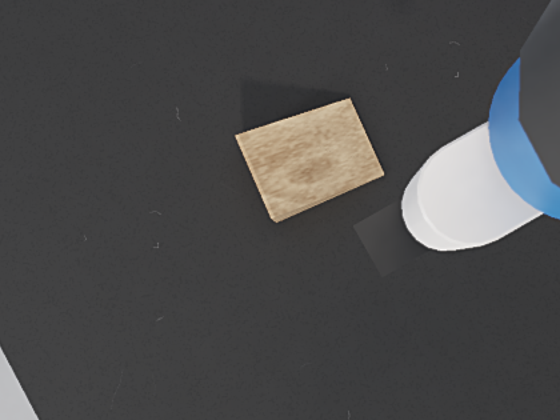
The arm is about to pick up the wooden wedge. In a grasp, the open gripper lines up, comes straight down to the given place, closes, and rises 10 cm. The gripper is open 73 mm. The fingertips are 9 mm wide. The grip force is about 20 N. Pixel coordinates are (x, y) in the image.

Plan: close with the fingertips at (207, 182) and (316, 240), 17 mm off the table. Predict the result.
It slips out as the fingers close.
